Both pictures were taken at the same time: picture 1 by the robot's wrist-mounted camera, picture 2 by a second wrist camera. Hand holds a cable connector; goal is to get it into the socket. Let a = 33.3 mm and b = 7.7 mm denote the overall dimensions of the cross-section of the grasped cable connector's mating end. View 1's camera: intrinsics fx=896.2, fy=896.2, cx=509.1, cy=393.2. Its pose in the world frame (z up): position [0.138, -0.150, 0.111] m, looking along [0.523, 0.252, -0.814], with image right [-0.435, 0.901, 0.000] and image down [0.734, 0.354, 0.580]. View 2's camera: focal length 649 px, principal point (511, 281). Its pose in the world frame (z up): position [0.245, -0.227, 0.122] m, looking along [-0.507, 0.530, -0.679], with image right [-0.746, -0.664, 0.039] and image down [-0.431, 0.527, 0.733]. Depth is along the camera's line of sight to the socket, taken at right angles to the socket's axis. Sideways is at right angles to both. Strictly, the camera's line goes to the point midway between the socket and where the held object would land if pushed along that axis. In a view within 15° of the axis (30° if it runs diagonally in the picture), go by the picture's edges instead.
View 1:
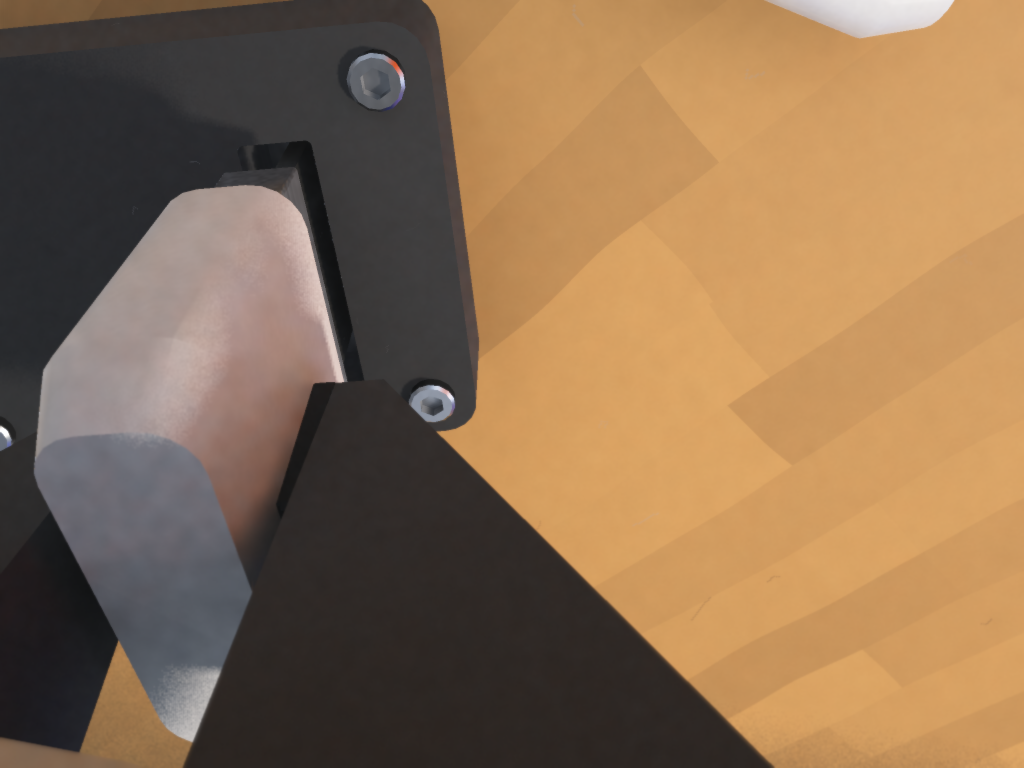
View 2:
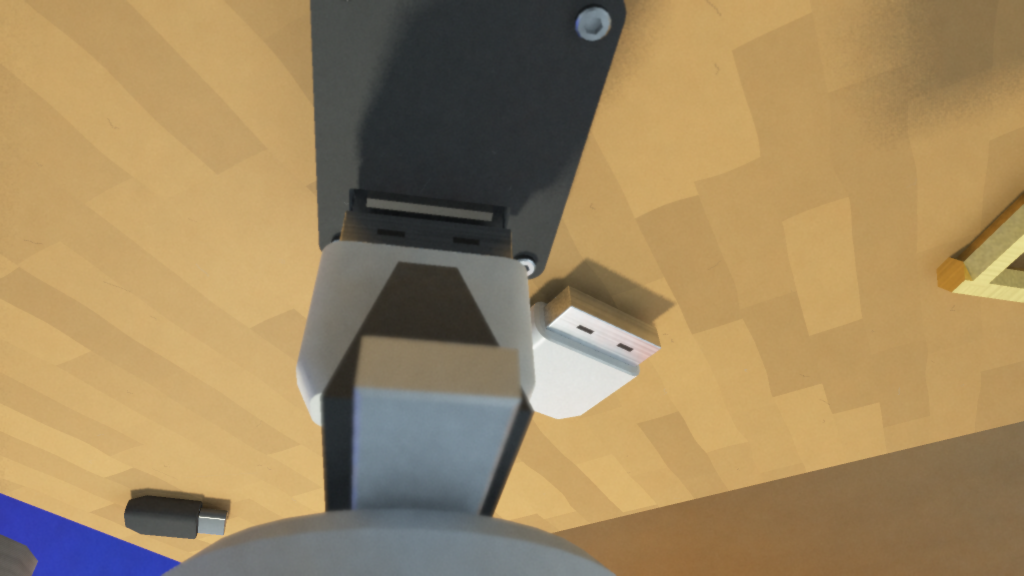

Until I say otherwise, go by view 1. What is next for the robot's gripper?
It's lined up and straight, so guide it straight in.

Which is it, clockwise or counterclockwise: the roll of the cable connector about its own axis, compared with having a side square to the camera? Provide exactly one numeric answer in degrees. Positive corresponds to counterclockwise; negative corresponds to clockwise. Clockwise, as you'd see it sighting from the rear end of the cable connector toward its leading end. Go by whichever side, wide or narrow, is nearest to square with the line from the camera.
+30
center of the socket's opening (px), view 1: (307, 282)
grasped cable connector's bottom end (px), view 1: (296, 311)
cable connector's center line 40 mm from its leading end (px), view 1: (193, 579)
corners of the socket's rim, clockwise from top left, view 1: (235, 146), (310, 140), (368, 396), (305, 401)
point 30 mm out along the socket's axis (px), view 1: (246, 442)
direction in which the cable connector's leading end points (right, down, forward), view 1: [0.00, -0.58, 0.82]
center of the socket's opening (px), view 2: (430, 212)
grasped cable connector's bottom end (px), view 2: (428, 233)
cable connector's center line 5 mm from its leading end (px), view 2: (427, 250)
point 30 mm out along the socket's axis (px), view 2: (422, 322)
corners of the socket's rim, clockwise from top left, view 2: (349, 187), (511, 207), (504, 235), (348, 217)
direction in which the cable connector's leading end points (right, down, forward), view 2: [-0.04, -0.73, 0.68]
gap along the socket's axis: 7 mm
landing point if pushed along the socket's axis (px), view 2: (429, 212)
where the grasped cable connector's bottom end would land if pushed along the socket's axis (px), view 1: (307, 283)
